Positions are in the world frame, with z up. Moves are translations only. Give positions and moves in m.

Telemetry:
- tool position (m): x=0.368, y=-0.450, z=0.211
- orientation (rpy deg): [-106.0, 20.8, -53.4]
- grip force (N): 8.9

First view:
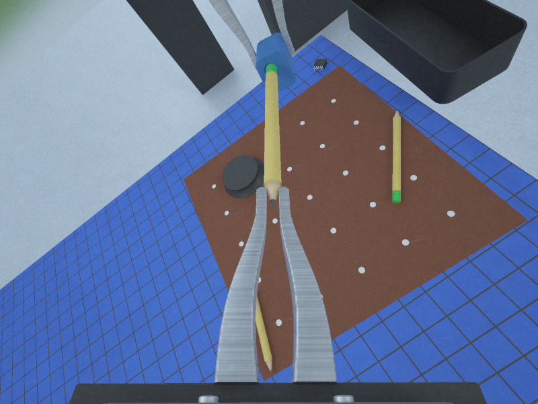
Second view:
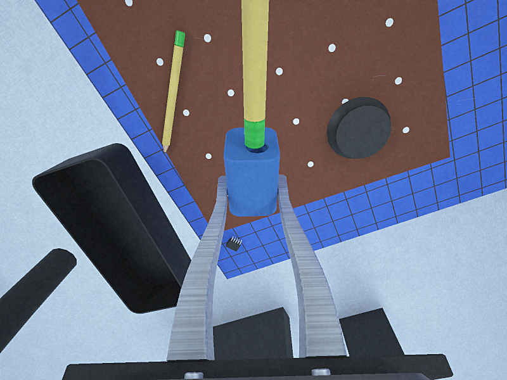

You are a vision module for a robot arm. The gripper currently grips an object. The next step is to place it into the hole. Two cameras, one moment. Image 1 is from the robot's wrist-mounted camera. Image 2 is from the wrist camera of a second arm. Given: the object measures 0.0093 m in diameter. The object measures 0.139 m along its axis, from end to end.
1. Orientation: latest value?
[-106.0, 20.8, -53.4]
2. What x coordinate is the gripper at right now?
0.368 m
